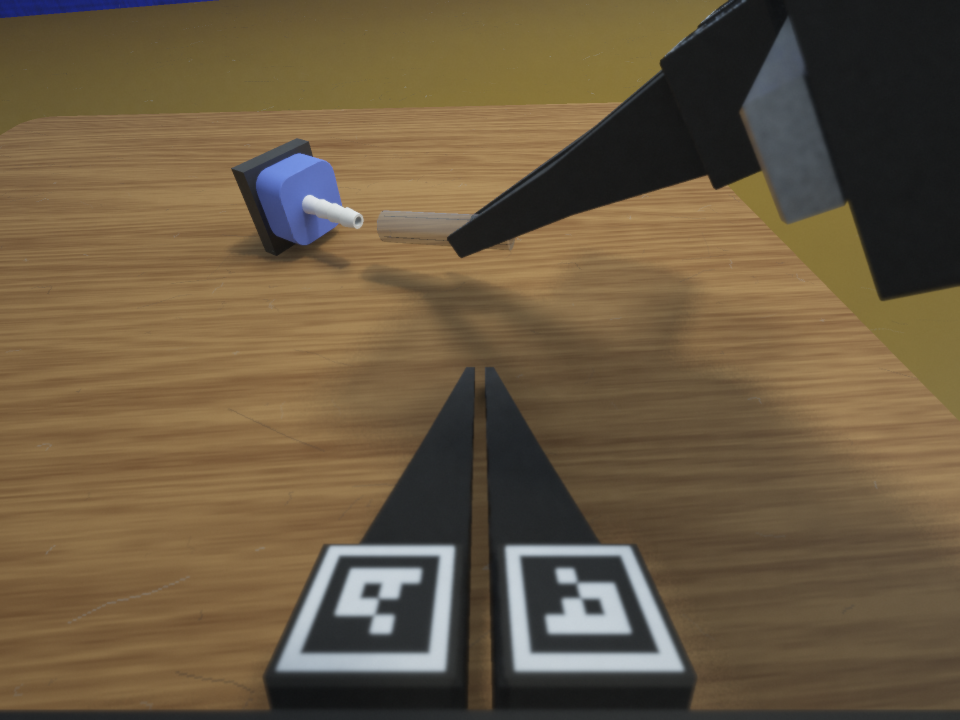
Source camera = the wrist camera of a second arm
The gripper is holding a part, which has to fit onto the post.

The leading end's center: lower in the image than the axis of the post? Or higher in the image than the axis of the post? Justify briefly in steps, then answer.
Leading end at [384, 226], post at [358, 221]
Gap along the axis ≈ 11.6 mm
Pushed straight on, it lands at [360, 218]
Its miss has a component of 3.6 px up in the image
Scale that way ≈ 2.62 px/mm
Offset = 3.6 / 2.62 = 1.4 mm
Final answer: higher
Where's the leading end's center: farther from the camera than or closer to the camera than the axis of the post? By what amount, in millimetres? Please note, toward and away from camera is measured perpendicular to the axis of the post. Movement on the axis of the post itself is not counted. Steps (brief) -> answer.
Leading end at [384, 226], post at [358, 221]
Gap along the axis ≈ 11.6 mm
Pushed straight on, it lands at [360, 218]
Its miss has a component of 1.8 px farther from the camera
Scale that way ≈ 1.73 px/mm
Offset = 1.8 / 1.73 = 1.0 mm
Final answer: 1.0 mm farther
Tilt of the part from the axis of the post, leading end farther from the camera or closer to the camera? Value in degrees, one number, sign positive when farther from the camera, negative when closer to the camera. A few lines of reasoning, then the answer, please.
Leading end at [384, 226]
20 mm back along its center line: [432, 229]
If it were straight, that would be at [427, 241]
The difference has a component of 2.7 px farther from the camera
At about 1.43 px/mm, that's 2.7 / 1.43 = 1.9 mm
Its tail end leans asin(1.9 / 20) = 5° that way, so its leading end points closer to the camera
Final answer: -5
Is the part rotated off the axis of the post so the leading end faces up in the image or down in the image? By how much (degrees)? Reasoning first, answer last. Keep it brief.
Leading end at [384, 226]
20 mm back along its center line: [432, 229]
If it were straight, that would be at [427, 241]
The difference has a component of 13.0 px up in the image
At about 2.79 px/mm, that's 13.0 / 2.79 = 4.7 mm
Its tail end leans asin(4.7 / 20) = 14° that way, so its leading end points down in the image
Final answer: 14 degrees down
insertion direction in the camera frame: [-0.87, -0.37, 0.34]
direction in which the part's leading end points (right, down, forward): [-0.95, -0.14, 0.29]
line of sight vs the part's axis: 60 degrees
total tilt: 15 degrees
